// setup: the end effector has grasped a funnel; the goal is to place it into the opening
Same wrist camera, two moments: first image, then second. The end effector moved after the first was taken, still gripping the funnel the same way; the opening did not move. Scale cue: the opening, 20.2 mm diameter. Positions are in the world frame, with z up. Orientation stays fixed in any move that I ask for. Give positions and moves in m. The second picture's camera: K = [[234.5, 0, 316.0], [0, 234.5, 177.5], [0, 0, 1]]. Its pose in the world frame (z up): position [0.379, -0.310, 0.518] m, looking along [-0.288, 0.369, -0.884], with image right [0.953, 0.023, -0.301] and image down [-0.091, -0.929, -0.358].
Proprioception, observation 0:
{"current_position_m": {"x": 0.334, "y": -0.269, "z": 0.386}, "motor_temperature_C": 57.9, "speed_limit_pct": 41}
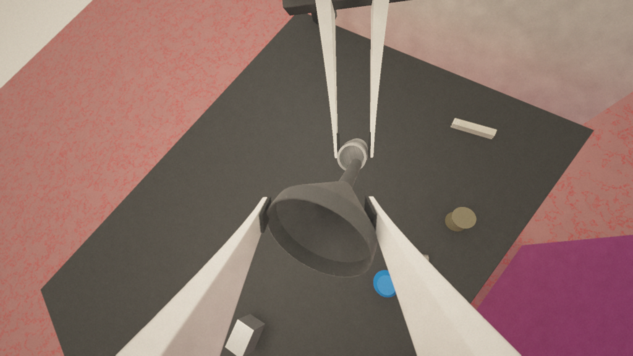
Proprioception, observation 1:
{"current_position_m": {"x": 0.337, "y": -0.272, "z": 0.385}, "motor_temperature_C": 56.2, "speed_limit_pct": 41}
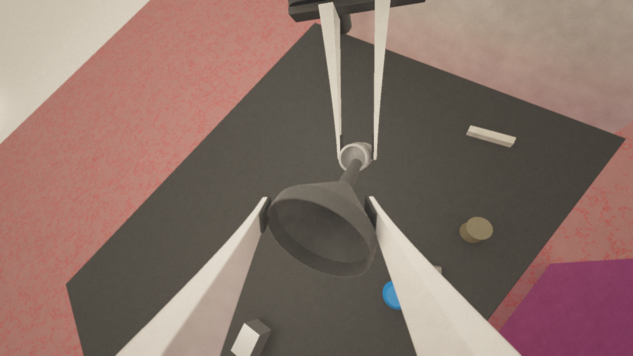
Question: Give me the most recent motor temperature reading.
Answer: 56.2 C
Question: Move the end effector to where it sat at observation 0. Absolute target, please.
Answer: {"x": 0.334, "y": -0.269, "z": 0.386}
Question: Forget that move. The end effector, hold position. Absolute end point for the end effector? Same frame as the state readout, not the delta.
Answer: {"x": 0.337, "y": -0.272, "z": 0.385}
